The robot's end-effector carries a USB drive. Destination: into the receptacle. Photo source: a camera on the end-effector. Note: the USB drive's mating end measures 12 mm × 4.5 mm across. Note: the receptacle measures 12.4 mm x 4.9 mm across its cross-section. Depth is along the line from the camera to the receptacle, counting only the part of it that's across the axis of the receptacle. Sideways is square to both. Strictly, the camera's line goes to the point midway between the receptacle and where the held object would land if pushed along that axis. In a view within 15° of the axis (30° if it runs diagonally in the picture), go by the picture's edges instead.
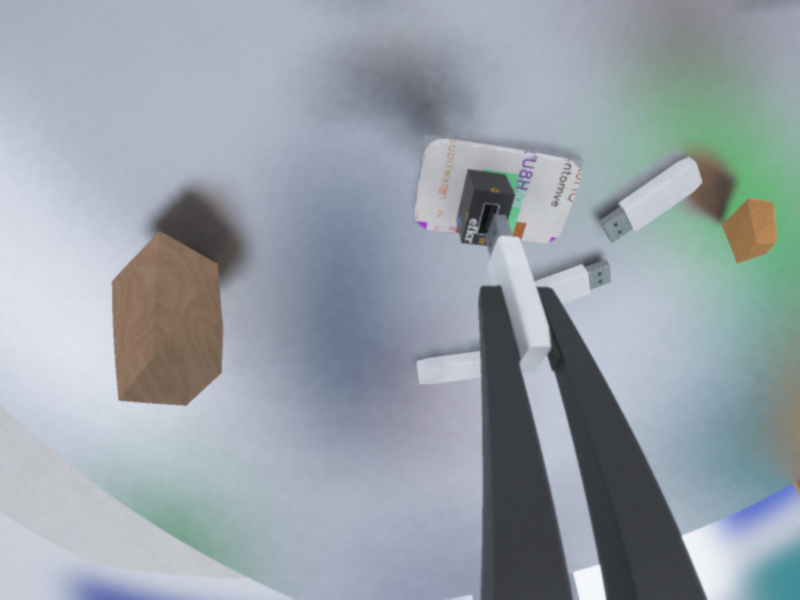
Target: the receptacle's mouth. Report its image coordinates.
(487, 219)
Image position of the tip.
(495, 227)
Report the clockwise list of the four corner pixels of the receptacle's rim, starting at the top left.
(484, 203), (498, 205), (490, 235), (477, 233)
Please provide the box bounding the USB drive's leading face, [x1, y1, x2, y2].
[484, 213, 506, 240]
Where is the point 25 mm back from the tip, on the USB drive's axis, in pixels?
(511, 282)
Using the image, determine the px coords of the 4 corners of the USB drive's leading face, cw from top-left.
(493, 213), (506, 214), (496, 240), (484, 239)
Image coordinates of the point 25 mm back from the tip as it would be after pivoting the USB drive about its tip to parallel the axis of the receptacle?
(510, 273)
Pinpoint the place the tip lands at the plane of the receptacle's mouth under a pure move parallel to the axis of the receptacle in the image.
(493, 221)
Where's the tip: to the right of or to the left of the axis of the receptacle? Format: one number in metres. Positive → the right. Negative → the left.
+0.0016
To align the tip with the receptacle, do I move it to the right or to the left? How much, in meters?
0.0016 m left
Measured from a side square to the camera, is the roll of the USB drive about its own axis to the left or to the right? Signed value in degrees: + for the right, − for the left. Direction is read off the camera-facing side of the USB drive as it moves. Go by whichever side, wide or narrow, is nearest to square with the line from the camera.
+28
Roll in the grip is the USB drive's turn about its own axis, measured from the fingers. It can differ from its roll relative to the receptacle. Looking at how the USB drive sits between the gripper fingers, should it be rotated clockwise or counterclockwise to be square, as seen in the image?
Counterclockwise
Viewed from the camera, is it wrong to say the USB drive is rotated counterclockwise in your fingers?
Yes
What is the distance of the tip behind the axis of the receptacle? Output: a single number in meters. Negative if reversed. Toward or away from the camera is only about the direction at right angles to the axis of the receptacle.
+0.0014
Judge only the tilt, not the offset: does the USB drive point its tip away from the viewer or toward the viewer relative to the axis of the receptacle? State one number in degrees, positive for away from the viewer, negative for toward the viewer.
-9
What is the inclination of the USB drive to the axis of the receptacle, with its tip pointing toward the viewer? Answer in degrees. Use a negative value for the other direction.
+9
